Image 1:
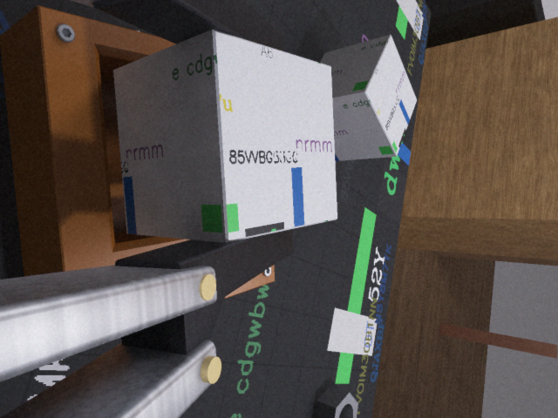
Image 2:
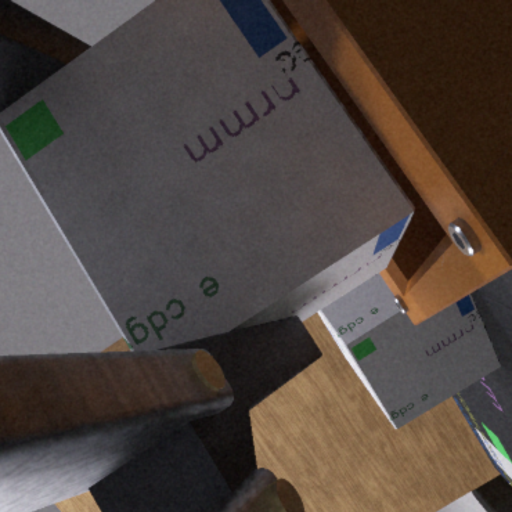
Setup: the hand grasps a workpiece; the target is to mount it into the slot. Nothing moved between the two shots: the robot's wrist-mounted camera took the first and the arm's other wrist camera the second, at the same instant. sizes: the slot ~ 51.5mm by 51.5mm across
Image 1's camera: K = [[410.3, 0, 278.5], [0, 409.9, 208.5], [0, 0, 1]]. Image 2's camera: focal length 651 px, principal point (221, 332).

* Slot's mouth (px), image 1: (187, 151)
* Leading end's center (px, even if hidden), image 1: (185, 153)
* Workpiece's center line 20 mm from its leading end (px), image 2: (223, 201)
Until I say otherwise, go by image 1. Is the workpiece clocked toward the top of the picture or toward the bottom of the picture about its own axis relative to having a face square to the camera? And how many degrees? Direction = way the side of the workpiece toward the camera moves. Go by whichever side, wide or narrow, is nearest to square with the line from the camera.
6° up
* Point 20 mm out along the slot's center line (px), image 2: (227, 206)
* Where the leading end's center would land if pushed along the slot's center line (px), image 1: (185, 153)
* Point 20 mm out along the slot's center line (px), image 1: (231, 145)
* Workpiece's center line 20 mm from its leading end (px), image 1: (228, 148)
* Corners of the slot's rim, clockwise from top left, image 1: (102, 52), (240, 80), (249, 221), (118, 244)
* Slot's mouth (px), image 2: (327, 139)
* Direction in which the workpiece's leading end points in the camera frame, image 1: [-0.76, -0.01, 0.65]
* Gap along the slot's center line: 0.2 mm
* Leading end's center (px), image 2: (323, 133)
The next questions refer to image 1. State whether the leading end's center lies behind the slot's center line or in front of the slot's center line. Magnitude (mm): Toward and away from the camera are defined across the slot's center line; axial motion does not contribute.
1.2 mm in front
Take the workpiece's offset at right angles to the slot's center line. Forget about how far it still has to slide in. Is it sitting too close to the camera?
Yes
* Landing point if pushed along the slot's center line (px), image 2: (324, 132)
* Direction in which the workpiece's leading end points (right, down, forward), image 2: [0.83, -0.54, -0.11]
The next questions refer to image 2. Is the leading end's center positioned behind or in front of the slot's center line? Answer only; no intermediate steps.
In front
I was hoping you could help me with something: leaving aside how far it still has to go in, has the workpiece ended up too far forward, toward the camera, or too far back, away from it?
forward
